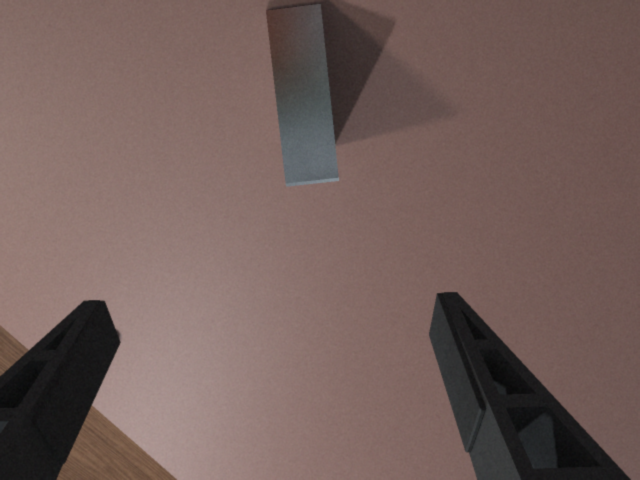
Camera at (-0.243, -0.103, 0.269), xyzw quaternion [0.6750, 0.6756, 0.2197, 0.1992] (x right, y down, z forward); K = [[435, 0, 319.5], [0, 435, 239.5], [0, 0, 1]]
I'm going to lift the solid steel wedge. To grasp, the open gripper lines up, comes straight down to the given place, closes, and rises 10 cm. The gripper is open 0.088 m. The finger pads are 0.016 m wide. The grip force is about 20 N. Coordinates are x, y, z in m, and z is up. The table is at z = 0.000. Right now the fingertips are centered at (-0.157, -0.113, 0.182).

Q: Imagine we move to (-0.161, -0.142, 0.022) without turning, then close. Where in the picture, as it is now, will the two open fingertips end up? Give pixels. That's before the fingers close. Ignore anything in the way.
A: (161, 116) and (315, 113)

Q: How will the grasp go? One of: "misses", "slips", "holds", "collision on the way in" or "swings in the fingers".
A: collision on the way in

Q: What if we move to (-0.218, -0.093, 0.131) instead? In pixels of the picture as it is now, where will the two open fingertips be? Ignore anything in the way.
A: (188, 45) and (487, 41)

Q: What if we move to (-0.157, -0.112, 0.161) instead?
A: (137, 274) and (417, 268)

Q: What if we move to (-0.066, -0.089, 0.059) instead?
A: (260, 284) and (399, 281)
